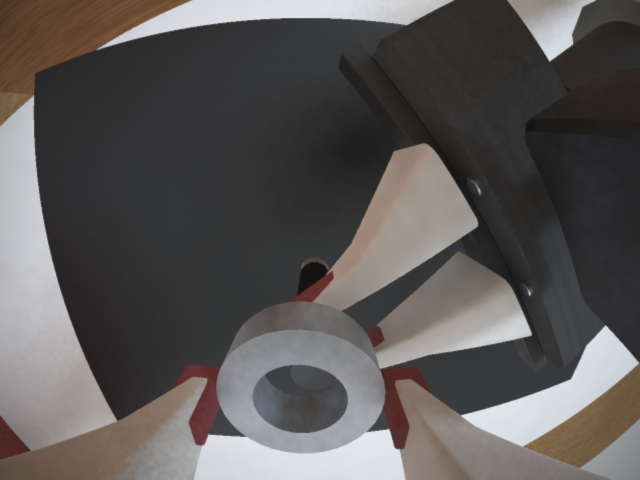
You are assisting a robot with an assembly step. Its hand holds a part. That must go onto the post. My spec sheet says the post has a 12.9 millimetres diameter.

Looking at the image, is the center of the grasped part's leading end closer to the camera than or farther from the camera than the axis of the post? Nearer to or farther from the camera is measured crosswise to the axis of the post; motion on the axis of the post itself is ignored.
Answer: closer
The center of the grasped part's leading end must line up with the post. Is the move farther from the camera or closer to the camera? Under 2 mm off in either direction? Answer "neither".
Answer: farther
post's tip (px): [314, 372]
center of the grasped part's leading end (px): [302, 366]
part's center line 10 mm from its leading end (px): [300, 389]
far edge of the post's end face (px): [313, 390]
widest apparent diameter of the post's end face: 47 px
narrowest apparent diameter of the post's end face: 36 px
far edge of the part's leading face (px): [301, 417]
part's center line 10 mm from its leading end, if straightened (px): [300, 389]
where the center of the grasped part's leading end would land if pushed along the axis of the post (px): [302, 365]
